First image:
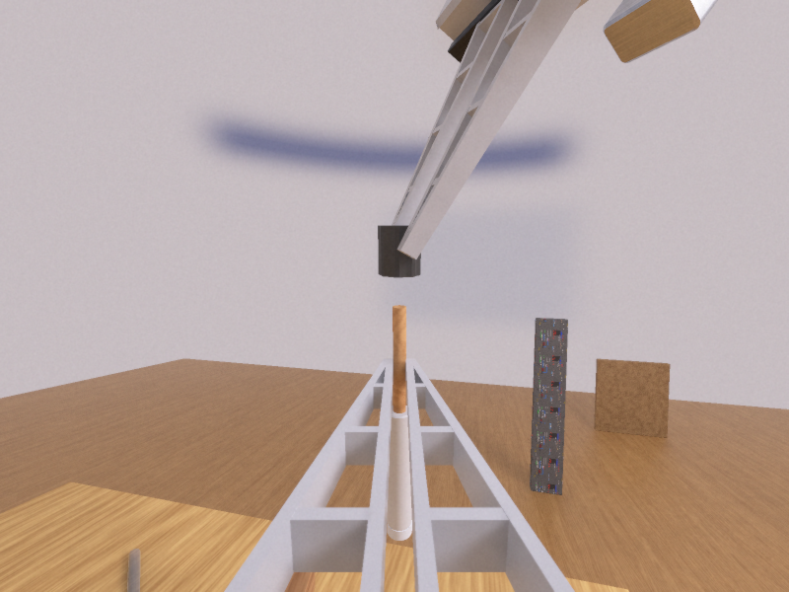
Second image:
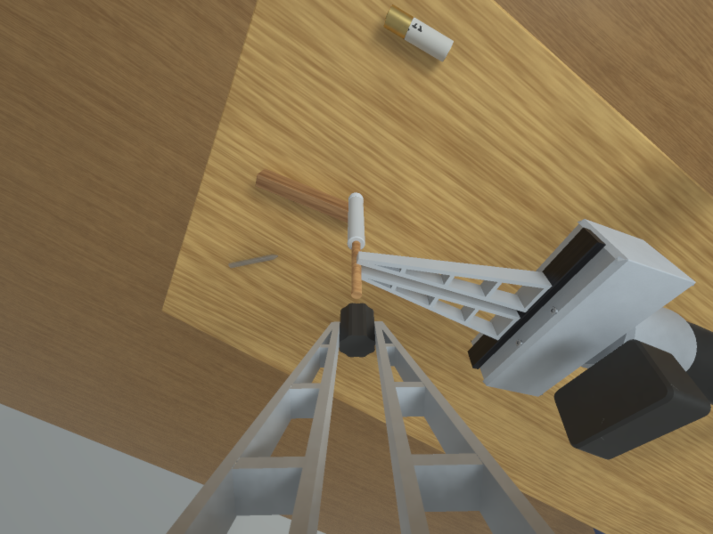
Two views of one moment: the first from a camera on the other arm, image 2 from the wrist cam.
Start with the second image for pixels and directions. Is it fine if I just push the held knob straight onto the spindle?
Yes. It's lined up and straight, so guide it straight on.
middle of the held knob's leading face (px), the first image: (399, 274)
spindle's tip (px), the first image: (399, 306)
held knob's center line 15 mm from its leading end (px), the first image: (399, 238)
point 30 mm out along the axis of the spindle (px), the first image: (399, 234)
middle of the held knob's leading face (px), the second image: (356, 313)
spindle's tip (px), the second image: (356, 295)
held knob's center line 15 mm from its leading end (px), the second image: (357, 337)
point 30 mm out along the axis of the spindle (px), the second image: (357, 340)
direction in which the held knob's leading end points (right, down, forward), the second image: [-0.02, -0.64, 0.77]
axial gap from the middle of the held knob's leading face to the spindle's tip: 13.6 mm
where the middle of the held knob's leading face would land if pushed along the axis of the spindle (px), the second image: (356, 295)
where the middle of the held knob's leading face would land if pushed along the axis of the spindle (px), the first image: (399, 306)
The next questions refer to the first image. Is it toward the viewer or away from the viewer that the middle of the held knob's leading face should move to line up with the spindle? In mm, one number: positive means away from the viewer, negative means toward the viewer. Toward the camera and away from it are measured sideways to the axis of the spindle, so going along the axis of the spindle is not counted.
0.1
